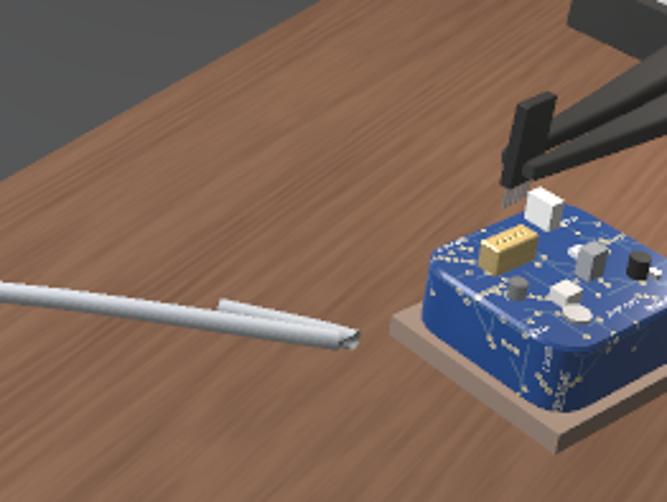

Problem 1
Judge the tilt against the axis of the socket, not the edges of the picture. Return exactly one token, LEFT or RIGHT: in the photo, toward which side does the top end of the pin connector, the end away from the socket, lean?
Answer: RIGHT

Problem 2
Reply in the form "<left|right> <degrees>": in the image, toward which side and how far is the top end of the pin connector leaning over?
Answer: right 2

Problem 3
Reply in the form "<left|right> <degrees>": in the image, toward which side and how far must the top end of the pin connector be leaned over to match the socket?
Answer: left 2
